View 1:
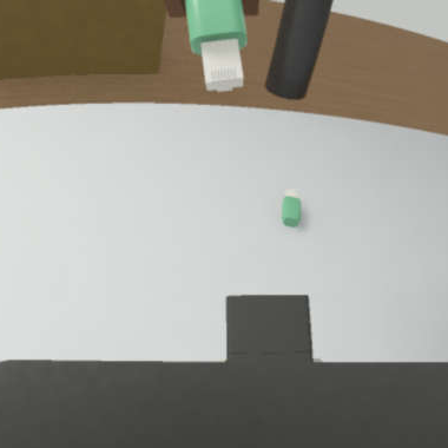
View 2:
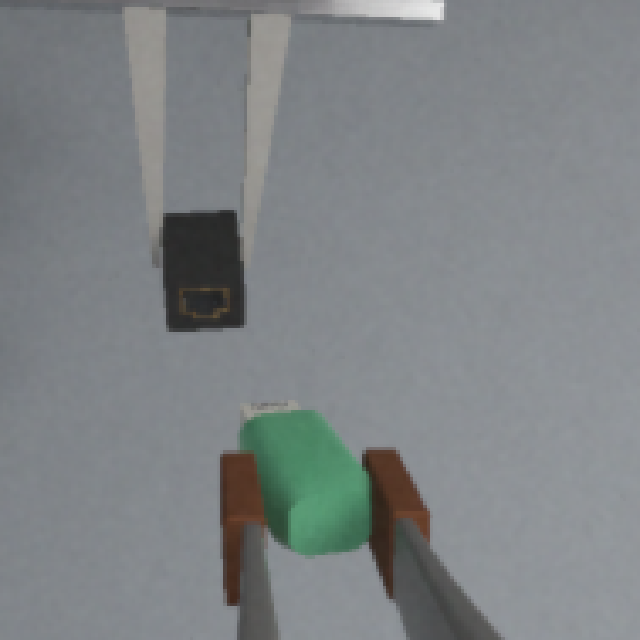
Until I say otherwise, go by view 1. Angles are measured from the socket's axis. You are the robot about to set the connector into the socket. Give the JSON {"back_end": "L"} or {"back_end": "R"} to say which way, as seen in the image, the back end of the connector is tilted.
{"back_end": "L"}
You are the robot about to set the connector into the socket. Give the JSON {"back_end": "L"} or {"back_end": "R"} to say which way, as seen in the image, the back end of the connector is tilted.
{"back_end": "L"}
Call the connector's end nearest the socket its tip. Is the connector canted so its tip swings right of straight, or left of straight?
Right
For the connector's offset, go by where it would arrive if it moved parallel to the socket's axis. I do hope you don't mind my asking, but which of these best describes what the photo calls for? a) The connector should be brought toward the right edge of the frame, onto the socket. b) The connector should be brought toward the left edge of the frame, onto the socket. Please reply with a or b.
a
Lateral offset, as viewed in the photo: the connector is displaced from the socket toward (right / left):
Left
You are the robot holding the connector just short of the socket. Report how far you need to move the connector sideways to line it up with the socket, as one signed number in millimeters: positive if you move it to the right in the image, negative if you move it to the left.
+10 mm
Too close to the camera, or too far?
Too close.
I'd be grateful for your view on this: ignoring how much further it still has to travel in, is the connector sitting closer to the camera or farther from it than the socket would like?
closer
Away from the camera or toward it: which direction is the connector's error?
Toward the camera.
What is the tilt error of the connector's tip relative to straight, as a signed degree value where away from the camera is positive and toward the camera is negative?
+24°
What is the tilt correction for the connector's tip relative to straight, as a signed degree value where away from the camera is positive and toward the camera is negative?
-24°
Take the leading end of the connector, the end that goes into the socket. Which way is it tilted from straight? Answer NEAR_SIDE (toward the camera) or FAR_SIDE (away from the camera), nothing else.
FAR_SIDE
